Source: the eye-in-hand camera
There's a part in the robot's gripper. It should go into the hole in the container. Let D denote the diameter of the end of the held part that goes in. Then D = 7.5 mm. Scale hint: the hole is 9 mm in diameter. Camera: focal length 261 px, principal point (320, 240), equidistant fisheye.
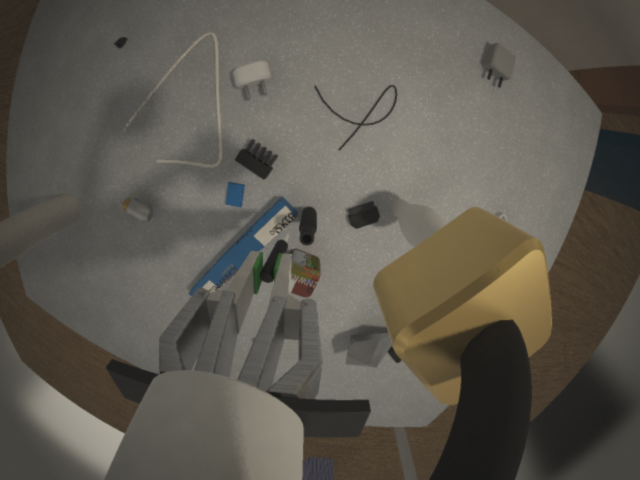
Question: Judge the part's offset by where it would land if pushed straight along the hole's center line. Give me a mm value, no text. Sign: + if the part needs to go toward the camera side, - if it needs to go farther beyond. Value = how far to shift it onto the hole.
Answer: -2.7

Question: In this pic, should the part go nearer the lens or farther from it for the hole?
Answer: Farther

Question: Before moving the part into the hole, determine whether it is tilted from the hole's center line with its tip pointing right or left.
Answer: Right

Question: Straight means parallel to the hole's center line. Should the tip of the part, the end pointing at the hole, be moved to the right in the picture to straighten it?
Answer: No

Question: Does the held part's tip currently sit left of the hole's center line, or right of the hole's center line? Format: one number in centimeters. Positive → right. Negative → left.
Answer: -1.73

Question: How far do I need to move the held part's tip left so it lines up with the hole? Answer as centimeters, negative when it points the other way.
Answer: -1.73

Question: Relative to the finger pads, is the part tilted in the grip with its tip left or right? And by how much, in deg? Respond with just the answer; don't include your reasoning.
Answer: 7° right

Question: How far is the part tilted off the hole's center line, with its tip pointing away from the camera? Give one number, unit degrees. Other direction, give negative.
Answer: -9

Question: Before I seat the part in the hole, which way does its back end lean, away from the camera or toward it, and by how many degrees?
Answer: Away from the camera, by 9 degrees.

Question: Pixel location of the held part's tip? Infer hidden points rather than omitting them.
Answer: (288, 232)

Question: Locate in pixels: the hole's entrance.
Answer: (306, 238)

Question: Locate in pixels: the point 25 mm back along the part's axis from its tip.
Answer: (281, 246)

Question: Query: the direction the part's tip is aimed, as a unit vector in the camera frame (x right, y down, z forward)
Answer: [0.12, -0.48, 0.87]

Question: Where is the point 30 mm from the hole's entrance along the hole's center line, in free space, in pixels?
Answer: (305, 252)

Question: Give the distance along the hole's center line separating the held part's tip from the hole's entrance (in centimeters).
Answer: 0.03

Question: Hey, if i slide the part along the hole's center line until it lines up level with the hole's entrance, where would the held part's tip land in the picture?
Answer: (288, 232)

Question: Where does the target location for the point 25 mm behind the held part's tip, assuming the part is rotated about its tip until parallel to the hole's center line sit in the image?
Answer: (285, 243)
